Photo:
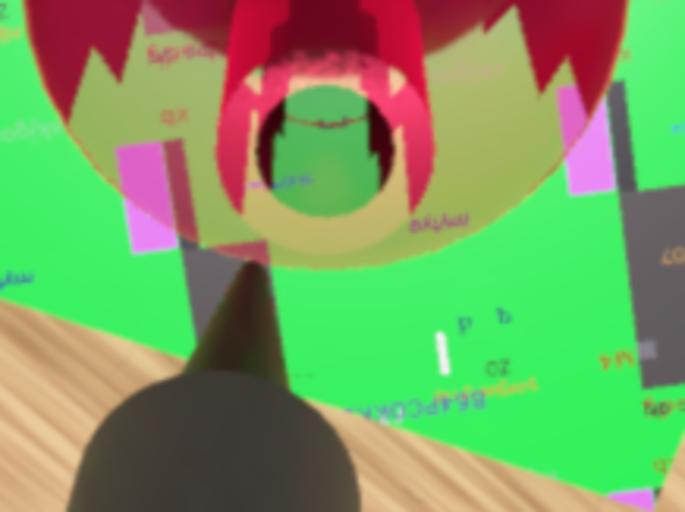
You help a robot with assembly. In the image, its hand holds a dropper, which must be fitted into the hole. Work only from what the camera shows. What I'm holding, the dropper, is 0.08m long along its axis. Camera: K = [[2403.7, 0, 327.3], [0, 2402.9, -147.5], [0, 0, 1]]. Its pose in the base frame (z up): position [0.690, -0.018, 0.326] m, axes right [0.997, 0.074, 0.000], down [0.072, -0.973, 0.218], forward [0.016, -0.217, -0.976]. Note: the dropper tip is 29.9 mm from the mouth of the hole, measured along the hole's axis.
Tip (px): (252,275)
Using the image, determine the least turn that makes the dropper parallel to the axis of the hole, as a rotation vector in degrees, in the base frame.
[0, 2, 0]
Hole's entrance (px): (325,151)
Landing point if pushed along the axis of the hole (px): (263,135)
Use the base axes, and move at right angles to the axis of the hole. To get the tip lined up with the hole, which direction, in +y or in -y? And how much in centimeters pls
0.1 cm -y
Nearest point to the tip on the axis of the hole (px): (324,292)
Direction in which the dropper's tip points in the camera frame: [0.03, -0.22, 0.98]
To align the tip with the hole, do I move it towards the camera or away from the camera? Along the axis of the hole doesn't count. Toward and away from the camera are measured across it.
Away
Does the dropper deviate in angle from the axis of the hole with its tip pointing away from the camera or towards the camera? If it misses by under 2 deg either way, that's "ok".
ok
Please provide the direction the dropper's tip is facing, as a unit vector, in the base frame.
[0.03, 0.00, -1.00]
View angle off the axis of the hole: 20 deg
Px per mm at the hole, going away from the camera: 11.3
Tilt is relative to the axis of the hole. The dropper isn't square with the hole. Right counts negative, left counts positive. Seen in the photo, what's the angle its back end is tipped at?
2°
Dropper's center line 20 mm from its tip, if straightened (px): (242,397)
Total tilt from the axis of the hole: 2 deg
